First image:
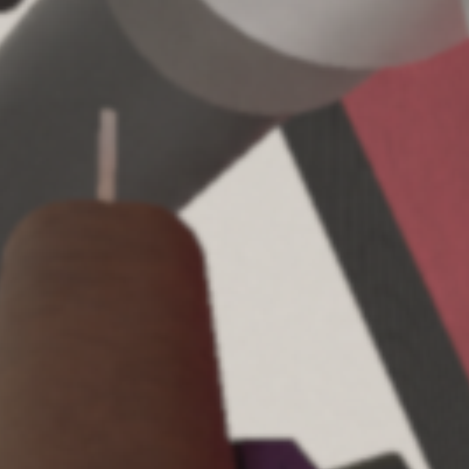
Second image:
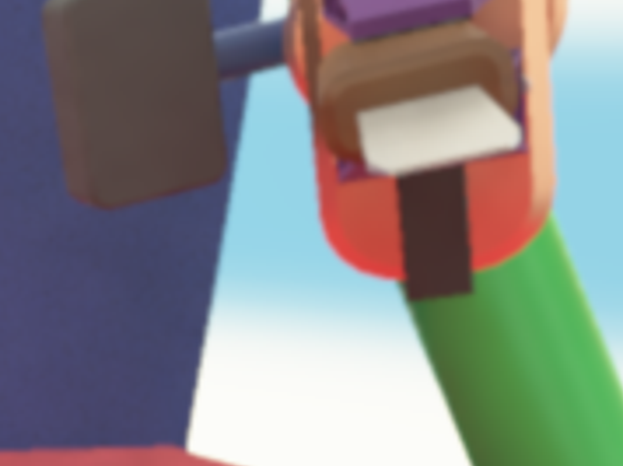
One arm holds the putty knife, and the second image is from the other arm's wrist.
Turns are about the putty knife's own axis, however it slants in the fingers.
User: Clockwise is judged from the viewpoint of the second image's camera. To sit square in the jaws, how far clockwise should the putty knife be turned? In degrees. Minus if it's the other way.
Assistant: 2
